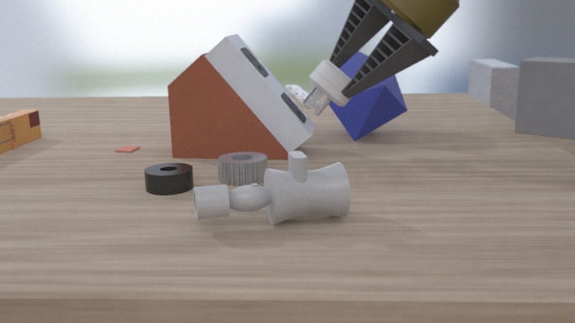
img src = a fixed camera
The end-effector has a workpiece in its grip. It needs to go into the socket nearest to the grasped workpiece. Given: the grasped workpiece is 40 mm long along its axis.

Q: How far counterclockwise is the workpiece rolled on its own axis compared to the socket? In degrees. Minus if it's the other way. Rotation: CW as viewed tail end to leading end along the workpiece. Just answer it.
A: +10

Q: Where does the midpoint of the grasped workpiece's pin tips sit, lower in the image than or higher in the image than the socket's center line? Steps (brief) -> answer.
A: Leading end at (310, 109), socket at (294, 107)
Gap along the axis ≈ 9.2 mm
Pushed straight in, it lands at (302, 117)
Its miss has a component of 12.3 px down in the image
Scale that way ≈ 1.22 px/mm
Offset = 12.3 / 1.22 = 10.1 mm
Answer: Lower

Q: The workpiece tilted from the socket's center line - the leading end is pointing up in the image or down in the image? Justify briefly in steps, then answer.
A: Leading end at (310, 109)
30 mm back along its center line: (334, 81)
If it were straight, that would be at (338, 86)
The difference has a component of 6.2 px up in the image
At about 1.24 px/mm, that's 6.2 / 1.24 = 5.0 mm
Its tail end leans asin(5.0 / 30) = 10° that way, so its leading end points down in the image
Answer: Down

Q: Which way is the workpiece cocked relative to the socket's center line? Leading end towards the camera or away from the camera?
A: Towards

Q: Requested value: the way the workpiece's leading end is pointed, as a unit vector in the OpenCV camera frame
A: [-0.64, 0.75, 0.16]

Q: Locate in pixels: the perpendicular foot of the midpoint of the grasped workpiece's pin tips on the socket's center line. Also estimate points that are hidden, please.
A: (302, 100)
